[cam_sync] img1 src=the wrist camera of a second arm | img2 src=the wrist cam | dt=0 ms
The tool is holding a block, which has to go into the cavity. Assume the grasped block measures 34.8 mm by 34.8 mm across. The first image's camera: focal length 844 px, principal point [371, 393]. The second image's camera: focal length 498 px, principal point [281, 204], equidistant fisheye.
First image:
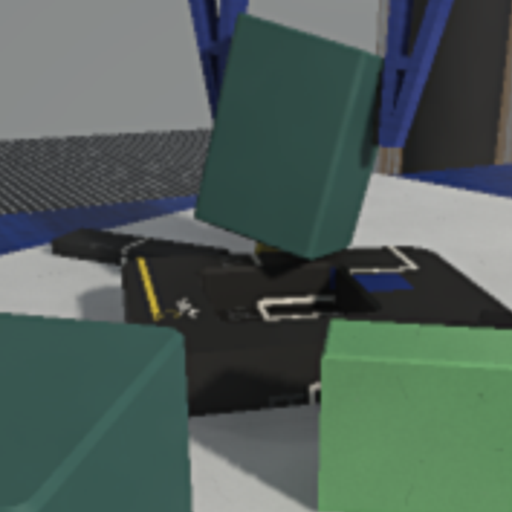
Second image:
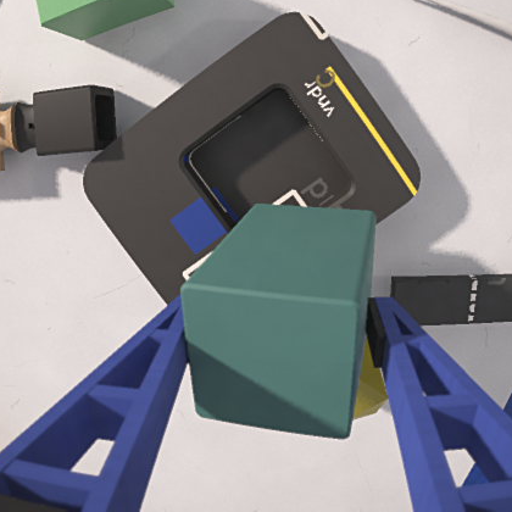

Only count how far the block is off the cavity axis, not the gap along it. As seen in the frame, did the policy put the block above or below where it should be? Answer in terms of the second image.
Below

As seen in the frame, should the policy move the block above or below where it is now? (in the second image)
Above

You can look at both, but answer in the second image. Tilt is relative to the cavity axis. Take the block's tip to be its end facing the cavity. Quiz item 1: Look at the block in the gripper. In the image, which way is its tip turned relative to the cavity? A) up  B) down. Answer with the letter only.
A

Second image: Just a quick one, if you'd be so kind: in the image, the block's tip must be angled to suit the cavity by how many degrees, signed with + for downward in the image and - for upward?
+9°

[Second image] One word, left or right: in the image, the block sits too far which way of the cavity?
right

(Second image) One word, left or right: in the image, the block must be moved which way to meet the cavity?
left

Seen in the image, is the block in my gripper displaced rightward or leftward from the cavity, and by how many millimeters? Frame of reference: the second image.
Rightward, 13.6 mm

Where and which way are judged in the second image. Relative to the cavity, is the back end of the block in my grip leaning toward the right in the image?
No
